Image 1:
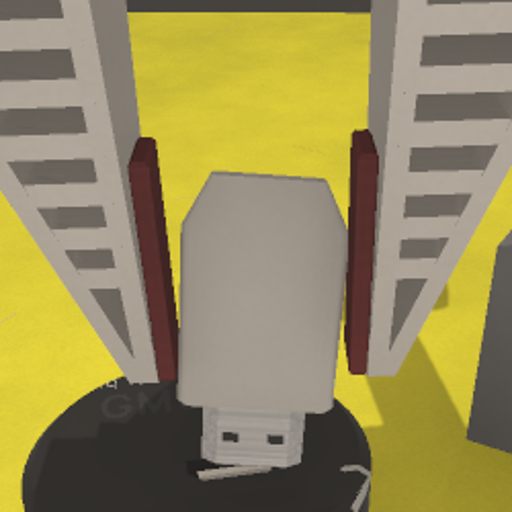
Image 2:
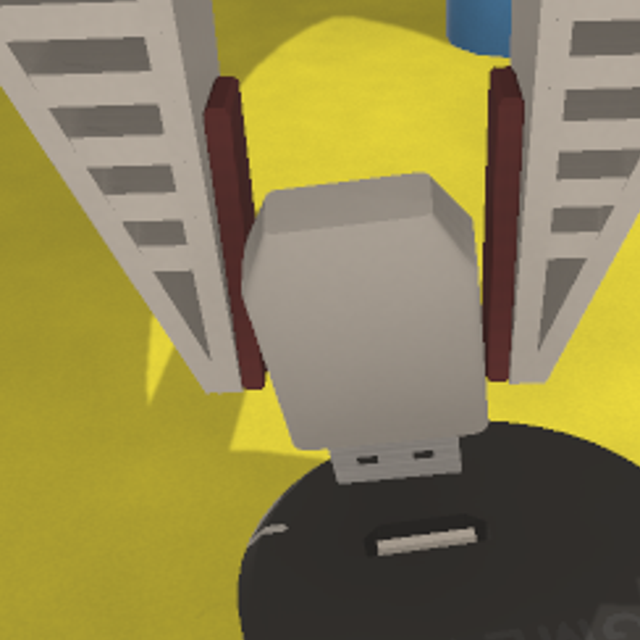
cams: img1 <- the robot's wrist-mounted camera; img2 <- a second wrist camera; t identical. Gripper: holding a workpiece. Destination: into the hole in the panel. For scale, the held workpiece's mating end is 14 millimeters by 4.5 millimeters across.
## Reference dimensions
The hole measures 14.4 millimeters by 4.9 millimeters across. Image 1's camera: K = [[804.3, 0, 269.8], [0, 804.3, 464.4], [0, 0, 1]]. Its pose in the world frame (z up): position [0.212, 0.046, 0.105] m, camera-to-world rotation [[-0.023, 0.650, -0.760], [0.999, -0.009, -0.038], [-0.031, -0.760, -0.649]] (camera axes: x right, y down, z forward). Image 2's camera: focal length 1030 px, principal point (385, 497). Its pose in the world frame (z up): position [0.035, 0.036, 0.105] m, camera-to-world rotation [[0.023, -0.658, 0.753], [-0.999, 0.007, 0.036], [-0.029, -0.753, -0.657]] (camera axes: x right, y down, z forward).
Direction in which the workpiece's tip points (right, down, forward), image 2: [0.12, 0.54, 0.83]
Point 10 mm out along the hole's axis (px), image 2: (426, 465)

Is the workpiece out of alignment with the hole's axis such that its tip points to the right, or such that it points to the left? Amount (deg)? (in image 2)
5.4 degrees right

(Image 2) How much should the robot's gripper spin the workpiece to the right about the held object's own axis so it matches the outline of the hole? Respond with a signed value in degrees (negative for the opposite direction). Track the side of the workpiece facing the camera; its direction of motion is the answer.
9.1

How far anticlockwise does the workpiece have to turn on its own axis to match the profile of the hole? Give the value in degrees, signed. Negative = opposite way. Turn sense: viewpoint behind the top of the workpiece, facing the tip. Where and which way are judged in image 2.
9.1
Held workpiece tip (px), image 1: (251, 460)
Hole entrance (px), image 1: (234, 465)
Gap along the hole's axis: 6 mm

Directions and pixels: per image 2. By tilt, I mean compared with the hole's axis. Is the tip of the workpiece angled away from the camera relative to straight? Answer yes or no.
yes

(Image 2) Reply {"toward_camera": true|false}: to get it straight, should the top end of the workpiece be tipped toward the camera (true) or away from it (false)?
{"toward_camera": false}
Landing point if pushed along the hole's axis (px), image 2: (400, 500)
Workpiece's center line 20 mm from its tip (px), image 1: (259, 321)
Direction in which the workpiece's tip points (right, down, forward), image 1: [-0.07, 0.91, 0.42]
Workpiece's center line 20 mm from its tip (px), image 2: (375, 346)

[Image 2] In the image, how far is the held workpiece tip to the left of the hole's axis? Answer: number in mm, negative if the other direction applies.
3

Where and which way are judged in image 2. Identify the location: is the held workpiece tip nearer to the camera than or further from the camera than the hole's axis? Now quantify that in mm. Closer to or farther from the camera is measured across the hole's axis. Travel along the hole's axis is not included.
6 mm further

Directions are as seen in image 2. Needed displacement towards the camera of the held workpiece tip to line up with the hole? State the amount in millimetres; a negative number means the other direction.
6
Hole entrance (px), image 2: (426, 533)
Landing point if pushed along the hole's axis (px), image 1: (253, 490)
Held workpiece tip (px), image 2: (399, 462)
